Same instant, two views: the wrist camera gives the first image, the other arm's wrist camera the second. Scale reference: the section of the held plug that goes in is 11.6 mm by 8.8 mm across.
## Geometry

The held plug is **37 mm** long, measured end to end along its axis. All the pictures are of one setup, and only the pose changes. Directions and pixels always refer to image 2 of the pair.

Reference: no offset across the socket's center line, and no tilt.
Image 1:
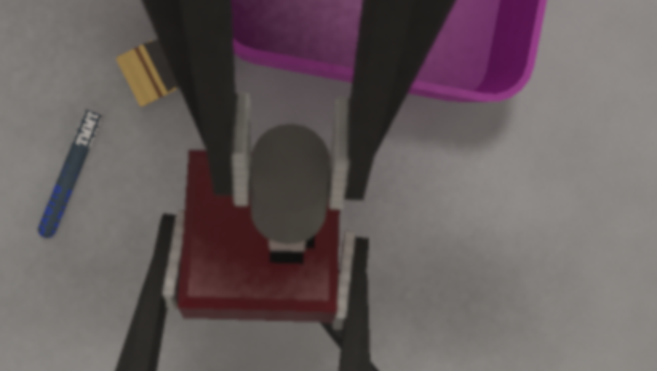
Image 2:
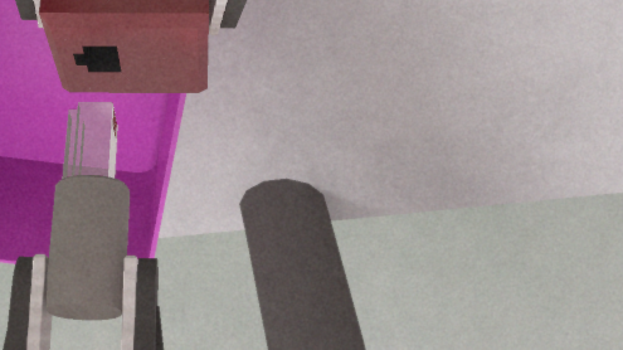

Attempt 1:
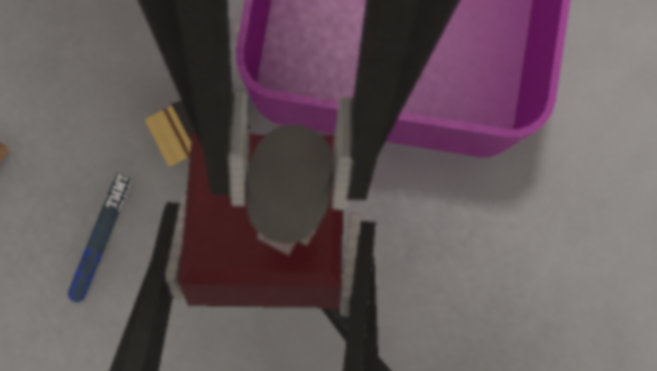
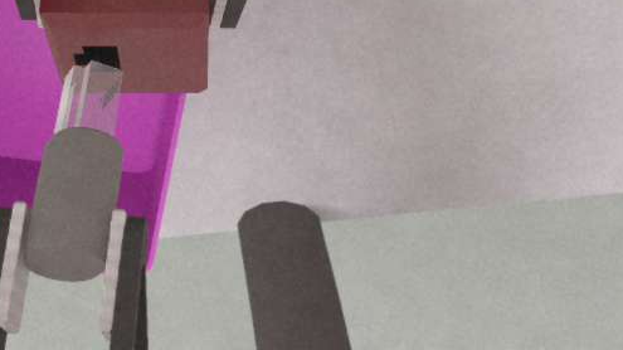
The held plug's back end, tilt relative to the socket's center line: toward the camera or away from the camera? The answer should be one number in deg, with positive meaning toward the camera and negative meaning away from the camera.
+8
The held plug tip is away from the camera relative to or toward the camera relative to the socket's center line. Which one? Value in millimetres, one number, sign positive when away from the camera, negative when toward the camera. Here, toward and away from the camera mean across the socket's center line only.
-5
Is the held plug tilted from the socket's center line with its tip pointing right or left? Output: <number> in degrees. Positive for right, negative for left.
+5
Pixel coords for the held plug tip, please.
[96, 79]
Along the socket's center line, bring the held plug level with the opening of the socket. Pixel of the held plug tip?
[98, 47]
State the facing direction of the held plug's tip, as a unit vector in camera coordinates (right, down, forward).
[0.08, -0.77, 0.64]
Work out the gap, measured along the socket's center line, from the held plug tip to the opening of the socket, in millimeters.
7 mm

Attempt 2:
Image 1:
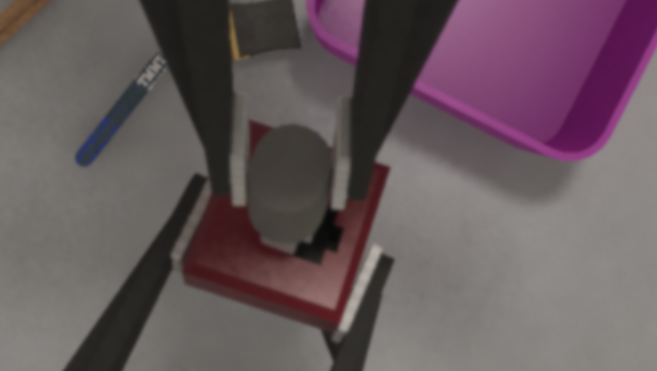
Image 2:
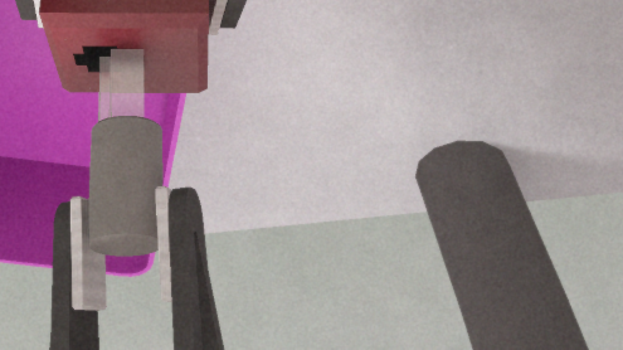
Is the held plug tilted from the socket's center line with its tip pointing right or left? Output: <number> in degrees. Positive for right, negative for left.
-2
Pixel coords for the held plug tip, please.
[128, 61]
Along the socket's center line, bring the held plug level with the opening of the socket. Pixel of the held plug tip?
[128, 60]
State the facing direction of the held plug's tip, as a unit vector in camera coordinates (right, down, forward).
[-0.02, -0.85, 0.52]
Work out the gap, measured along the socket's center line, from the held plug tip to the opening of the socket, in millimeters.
0 mm

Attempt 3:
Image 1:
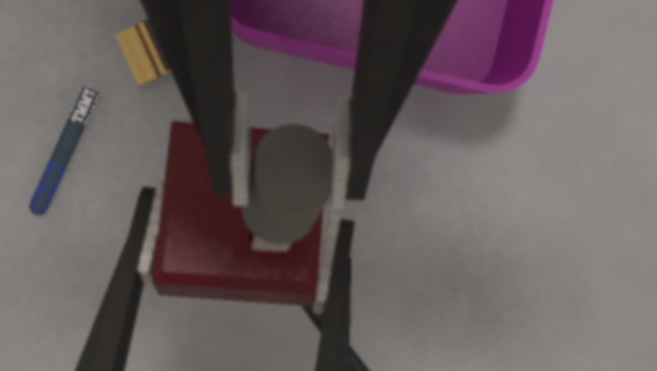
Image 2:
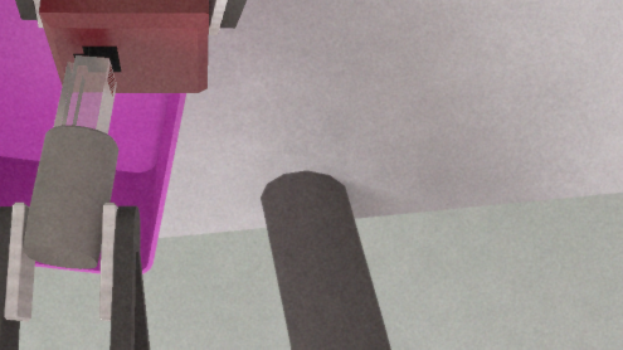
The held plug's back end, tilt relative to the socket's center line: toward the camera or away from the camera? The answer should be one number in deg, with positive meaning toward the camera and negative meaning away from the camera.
-2
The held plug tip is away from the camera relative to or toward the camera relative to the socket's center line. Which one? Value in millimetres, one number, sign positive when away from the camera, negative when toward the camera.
-2
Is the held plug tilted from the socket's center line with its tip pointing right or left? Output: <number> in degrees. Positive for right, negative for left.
+6
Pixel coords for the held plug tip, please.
[96, 69]
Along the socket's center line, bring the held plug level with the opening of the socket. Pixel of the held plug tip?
[98, 53]
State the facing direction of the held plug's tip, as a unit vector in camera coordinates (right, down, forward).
[0.12, -0.85, 0.51]
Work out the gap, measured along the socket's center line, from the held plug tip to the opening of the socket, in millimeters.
3 mm

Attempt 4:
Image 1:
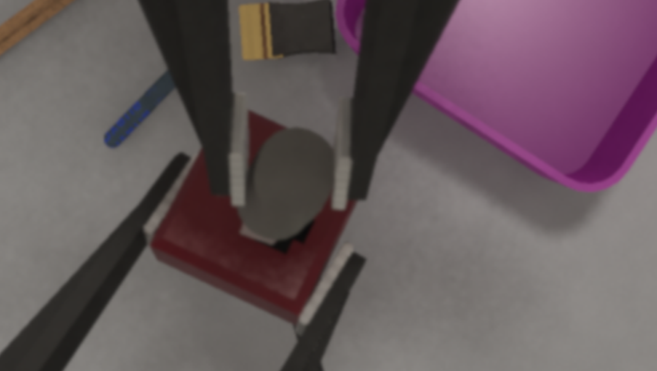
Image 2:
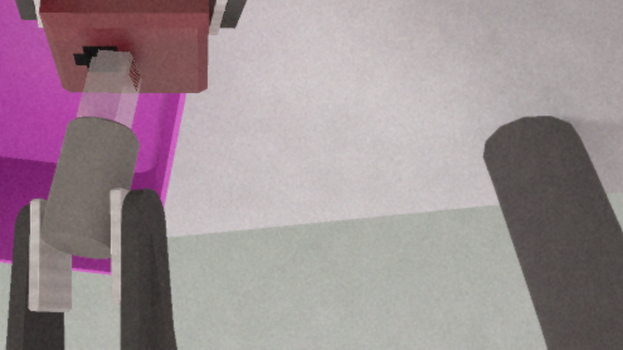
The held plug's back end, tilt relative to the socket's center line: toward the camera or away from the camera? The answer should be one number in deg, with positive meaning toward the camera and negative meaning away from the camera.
-1
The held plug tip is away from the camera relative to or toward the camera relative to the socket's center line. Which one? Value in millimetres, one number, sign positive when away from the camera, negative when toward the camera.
-1
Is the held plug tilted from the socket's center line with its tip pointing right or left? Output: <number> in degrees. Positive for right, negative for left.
+9
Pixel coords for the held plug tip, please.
[121, 64]
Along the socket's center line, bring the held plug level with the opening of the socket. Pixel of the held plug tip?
[121, 59]
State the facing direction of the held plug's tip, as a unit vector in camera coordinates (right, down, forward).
[0.18, -0.84, 0.52]
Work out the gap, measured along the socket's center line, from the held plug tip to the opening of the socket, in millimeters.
1 mm
